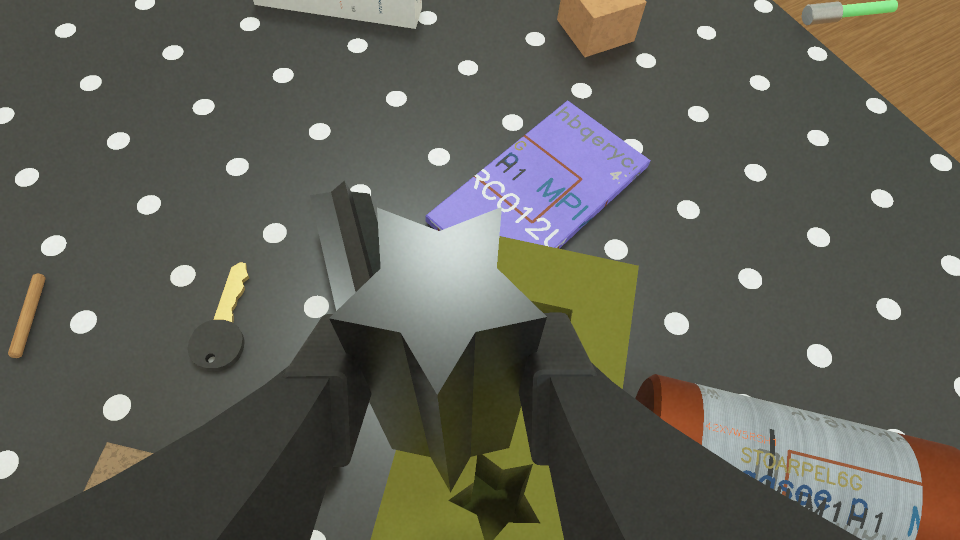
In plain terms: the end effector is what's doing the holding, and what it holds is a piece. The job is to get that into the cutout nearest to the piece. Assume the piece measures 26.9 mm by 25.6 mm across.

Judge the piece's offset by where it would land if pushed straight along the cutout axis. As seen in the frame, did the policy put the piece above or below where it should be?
Above
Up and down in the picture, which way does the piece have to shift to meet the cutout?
Down
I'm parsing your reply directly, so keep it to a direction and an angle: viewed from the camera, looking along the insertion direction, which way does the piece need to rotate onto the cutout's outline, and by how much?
clockwise 14°
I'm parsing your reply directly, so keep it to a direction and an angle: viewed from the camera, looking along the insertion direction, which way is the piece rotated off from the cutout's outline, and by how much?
counterclockwise 14°
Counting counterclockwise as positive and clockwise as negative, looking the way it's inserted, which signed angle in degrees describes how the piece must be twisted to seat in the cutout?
-14°
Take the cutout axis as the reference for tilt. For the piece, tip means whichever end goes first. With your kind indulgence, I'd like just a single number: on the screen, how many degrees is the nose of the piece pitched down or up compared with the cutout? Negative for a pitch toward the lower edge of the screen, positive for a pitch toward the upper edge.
+3°
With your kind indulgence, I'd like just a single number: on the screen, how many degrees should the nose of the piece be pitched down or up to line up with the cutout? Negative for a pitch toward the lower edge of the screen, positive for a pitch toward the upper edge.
-3°
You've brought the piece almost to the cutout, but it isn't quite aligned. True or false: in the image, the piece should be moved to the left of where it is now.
False
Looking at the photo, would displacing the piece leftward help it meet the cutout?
No
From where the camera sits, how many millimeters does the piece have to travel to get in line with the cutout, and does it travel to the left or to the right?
14.5 mm, to the right
